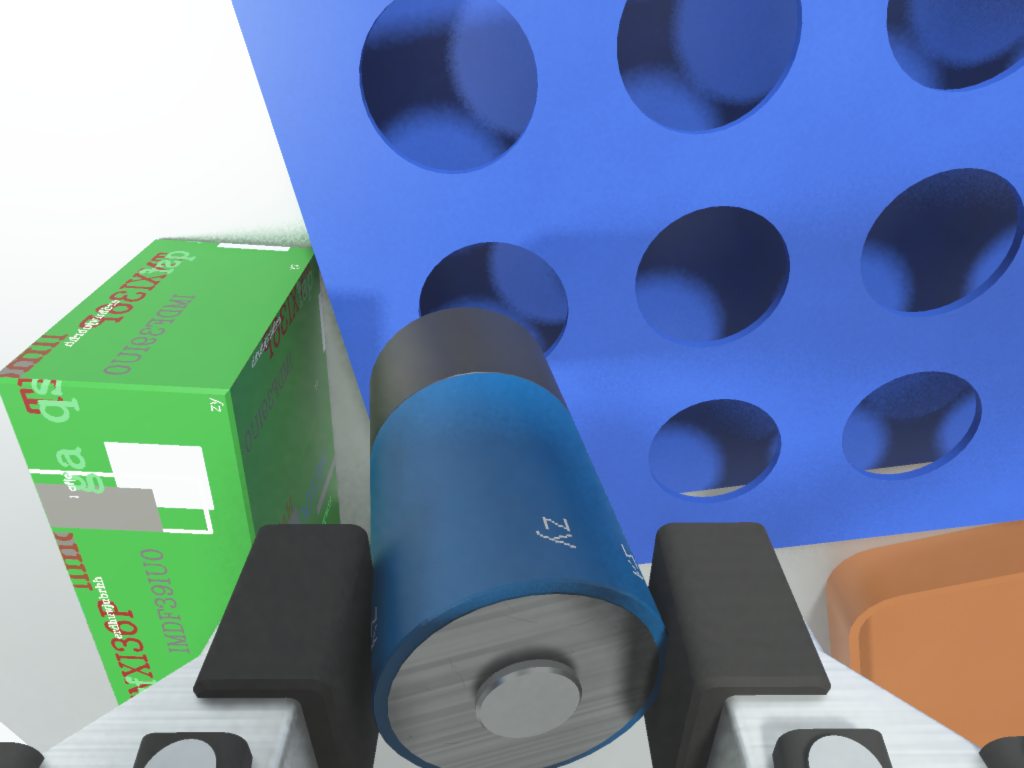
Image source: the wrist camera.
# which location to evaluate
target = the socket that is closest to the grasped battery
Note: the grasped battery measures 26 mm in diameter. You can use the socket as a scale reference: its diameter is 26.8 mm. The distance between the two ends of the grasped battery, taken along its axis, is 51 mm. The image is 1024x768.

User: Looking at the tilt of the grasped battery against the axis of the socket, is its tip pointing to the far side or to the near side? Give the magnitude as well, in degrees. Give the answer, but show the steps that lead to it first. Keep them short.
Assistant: If it were straight, the grasped battery would be seen about 33° from end-on
It's seen about 32° from end-on
Its tail end leans 33 - 32 = 1° to the near side, so its tip points to the far side
So: 1° to the far side
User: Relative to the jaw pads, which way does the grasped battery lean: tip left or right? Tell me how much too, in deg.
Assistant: 10° left
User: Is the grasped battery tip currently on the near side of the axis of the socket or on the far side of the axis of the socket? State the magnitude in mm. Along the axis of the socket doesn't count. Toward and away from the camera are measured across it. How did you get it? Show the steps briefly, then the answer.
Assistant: Tip at [460, 387], socket at [493, 312]
Gap along the axis ≈ 27.1 mm
Pushed straight in, it lands at [469, 304]
Its miss has a component of 6.0 px to the near side
Scale that way ≈ 5.03 px/mm
Offset = 6.0 / 5.03 = 1.2 mm
So: 1.2 mm to the near side
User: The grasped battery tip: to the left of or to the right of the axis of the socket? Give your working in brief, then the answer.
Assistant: Tip at [460, 387], socket at [493, 312]
Gap along the axis ≈ 27.1 mm
Pushed straight in, it lands at [469, 304]
Its miss has a component of 24.4 px left
Scale that way ≈ 5.61 px/mm
Offset = 24.4 / 5.61 = 4.3 mm
So: left
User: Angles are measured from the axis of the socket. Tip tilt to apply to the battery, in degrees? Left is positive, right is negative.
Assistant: -10°
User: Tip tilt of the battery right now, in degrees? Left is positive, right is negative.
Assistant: +10°
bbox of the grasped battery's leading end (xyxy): [370, 306, 548, 459]
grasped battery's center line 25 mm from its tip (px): [485, 500]
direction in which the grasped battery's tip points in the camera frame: [-0.18, -0.50, 0.85]
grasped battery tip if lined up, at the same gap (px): [490, 396]
